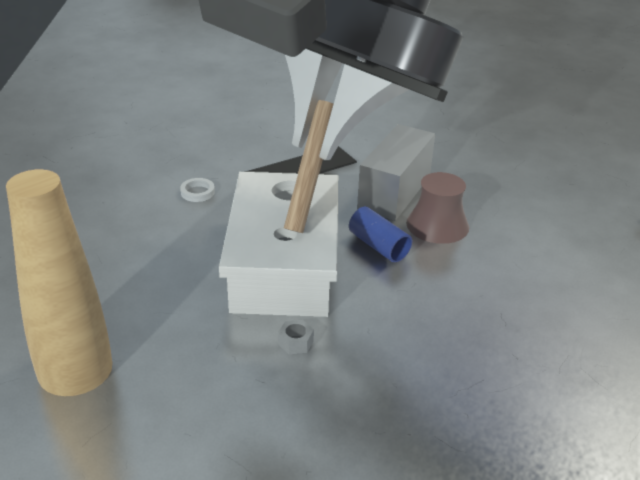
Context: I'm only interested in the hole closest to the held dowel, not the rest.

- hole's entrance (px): [285, 233]
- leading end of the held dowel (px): [293, 230]
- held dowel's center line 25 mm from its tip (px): [305, 185]
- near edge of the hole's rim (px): [285, 240]
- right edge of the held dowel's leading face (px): [303, 233]
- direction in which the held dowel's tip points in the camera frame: [-0.26, 0.97, -0.03]
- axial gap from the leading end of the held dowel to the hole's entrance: 4 mm
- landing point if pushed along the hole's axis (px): [293, 237]
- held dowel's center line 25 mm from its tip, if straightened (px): [293, 191]
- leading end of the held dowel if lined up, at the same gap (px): [285, 227]
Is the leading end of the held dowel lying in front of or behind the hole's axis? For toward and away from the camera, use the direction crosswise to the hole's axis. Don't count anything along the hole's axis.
in front
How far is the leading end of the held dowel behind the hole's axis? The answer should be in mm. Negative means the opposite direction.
-3
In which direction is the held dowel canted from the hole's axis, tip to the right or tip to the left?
left
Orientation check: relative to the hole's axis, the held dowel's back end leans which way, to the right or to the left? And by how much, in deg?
15° right
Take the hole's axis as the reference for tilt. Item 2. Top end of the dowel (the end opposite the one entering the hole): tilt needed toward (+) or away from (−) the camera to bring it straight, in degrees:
38°
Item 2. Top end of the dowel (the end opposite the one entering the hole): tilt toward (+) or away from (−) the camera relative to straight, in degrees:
-38°
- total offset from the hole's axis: 5 mm
